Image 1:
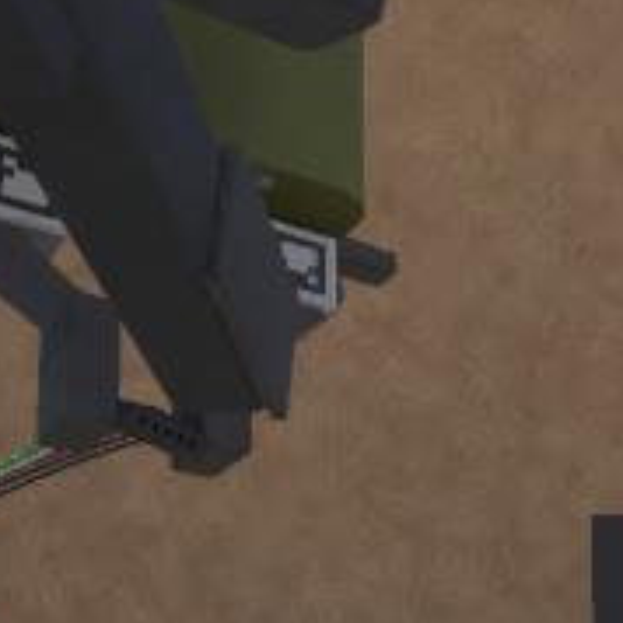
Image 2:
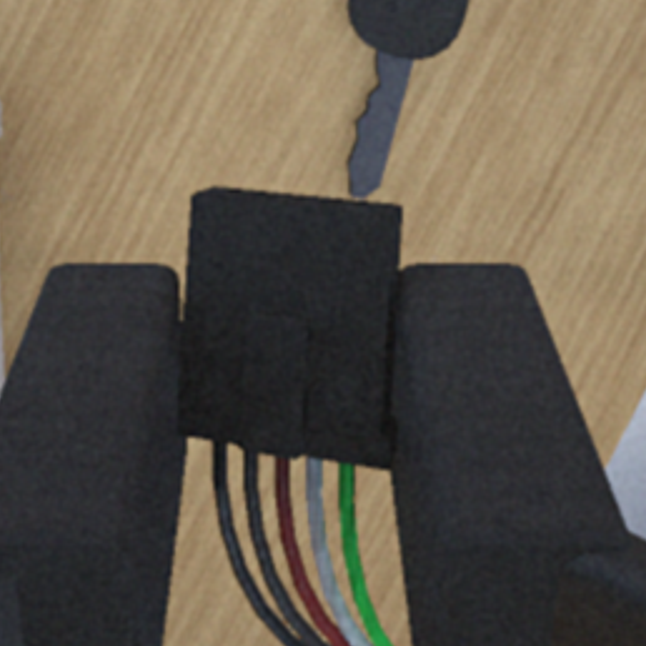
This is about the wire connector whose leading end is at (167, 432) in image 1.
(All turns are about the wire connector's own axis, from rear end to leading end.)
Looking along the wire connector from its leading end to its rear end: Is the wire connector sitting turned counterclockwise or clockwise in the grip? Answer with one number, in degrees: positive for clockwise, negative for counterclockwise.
15
